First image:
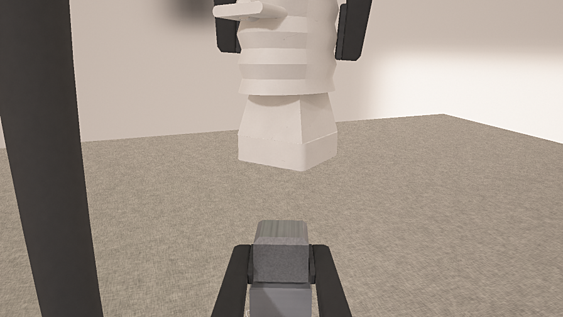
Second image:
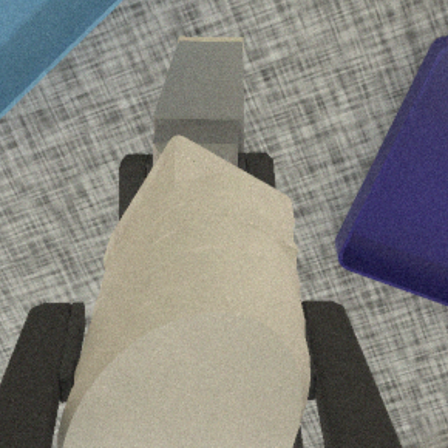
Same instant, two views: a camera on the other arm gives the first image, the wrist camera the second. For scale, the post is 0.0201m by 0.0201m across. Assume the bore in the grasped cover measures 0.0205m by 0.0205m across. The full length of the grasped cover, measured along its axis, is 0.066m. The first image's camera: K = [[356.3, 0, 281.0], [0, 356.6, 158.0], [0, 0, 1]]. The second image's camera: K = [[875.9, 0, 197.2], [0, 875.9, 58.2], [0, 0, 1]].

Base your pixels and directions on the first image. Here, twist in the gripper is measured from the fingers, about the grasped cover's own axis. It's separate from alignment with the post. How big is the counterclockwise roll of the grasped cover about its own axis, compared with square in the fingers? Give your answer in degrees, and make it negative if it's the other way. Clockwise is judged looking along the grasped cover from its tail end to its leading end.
-31
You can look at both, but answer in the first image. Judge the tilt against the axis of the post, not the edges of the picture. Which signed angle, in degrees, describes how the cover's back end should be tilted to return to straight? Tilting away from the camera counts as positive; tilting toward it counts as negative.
+2°
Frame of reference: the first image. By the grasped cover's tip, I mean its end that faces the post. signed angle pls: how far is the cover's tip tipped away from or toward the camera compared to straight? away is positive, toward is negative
+2°
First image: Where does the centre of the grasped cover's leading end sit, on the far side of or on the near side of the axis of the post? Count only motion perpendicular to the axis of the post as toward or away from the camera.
far side
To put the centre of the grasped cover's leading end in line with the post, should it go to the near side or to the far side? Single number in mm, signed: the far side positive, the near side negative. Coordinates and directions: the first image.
-3.2
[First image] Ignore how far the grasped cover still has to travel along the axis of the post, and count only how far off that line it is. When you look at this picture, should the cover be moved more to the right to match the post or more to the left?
left
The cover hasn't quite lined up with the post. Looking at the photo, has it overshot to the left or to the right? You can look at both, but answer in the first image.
It has overshot to the right.
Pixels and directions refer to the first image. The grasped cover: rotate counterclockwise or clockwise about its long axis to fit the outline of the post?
counterclockwise
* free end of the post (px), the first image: [281, 228]
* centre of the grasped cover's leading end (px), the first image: [288, 157]
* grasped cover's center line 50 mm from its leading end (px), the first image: [290, 16]
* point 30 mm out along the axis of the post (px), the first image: [282, 152]
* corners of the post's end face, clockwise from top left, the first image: [262, 219], [302, 220], [303, 237], [259, 236]
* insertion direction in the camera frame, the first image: [-0.01, 0.98, 0.22]
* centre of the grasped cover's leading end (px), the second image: [200, 220]
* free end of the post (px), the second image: [194, 186]
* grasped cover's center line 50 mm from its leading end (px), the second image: [185, 367]
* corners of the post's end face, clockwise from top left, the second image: [160, 153], [229, 154], [228, 219], [160, 218]
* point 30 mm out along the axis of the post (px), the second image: [187, 240]
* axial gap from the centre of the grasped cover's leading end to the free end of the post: 27.2 mm
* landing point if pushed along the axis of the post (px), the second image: [205, 174]
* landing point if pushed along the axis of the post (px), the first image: [288, 224]
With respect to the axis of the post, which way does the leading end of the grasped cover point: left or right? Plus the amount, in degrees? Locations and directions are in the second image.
0°
